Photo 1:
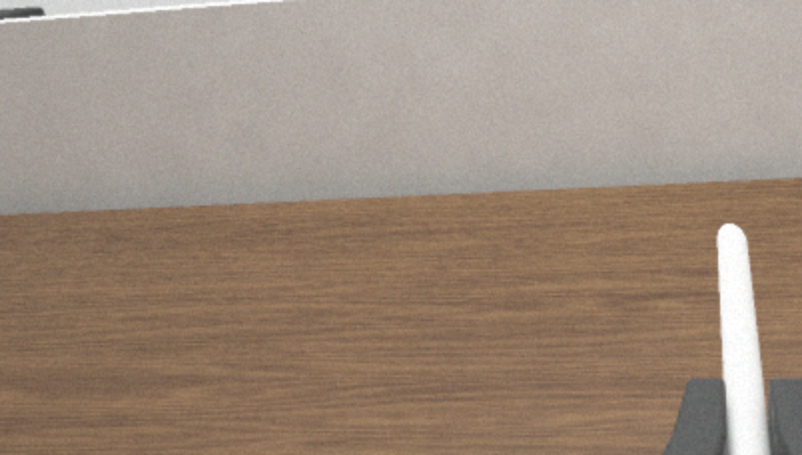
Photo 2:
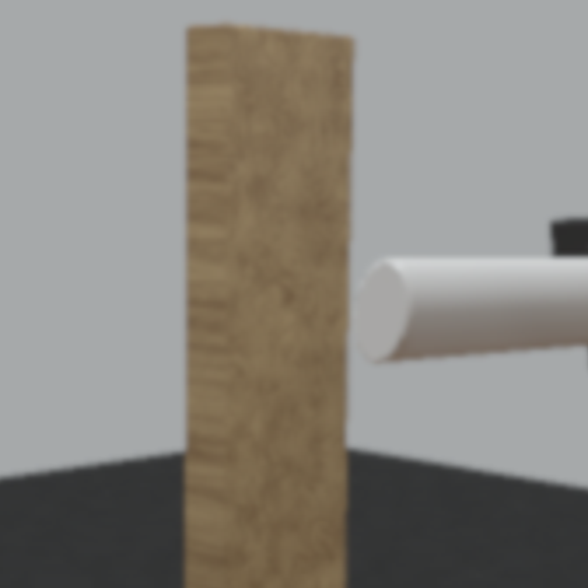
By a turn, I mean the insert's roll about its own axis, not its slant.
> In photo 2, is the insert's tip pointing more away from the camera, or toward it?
Toward
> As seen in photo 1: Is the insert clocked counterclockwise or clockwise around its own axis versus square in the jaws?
Counterclockwise
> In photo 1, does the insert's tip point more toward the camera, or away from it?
Away
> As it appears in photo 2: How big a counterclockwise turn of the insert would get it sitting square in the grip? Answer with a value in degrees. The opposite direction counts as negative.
16
